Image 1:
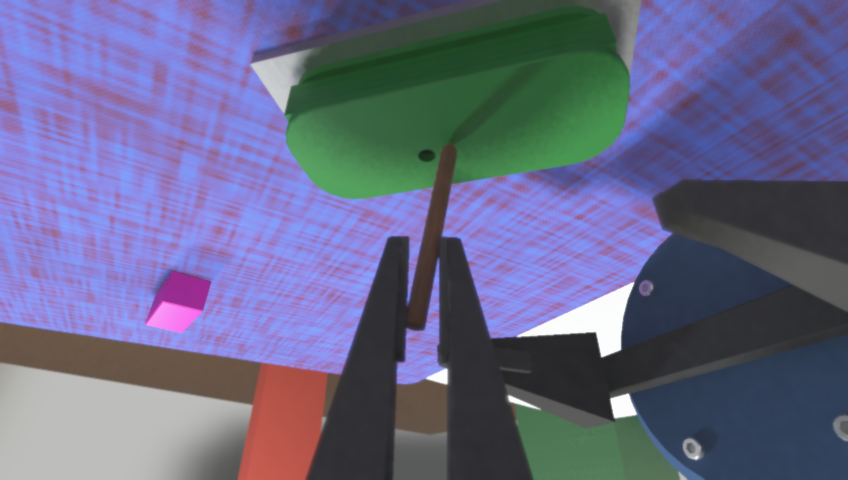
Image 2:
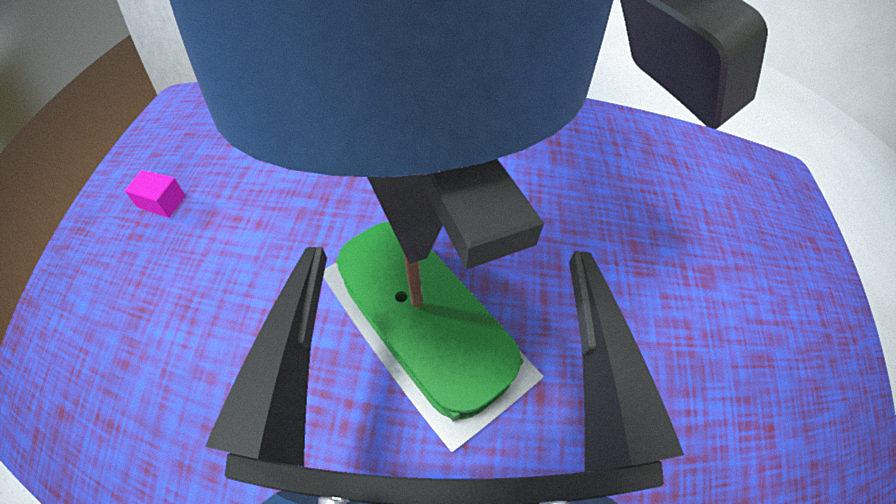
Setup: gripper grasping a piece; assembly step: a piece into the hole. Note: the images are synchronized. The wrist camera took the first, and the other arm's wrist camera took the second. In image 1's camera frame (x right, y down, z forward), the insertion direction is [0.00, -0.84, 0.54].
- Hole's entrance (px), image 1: (426, 155)
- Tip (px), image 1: (450, 145)
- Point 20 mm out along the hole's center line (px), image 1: (427, 214)
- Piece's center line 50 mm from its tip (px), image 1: (417, 313)
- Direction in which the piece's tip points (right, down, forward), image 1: [0.17, -0.82, 0.55]
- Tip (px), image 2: (417, 306)
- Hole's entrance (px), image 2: (401, 296)
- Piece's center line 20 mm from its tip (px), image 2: (413, 272)
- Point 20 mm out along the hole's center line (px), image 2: (396, 269)
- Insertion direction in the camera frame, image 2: [-0.02, 0.56, 0.83]
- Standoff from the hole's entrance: 0.3 mm
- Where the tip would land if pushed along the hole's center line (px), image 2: (417, 306)
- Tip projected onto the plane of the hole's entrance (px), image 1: (450, 144)
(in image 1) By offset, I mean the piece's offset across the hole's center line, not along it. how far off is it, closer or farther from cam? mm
closer, 4.2 mm
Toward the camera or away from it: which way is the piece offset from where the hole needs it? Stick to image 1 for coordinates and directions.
Toward
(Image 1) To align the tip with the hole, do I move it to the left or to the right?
Left
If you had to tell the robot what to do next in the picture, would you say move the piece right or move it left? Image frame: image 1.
I'd say move it left.
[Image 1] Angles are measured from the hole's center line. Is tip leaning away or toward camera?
away
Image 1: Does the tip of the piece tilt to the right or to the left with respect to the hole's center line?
Right
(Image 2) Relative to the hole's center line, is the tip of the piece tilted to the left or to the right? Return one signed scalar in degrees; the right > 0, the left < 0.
1
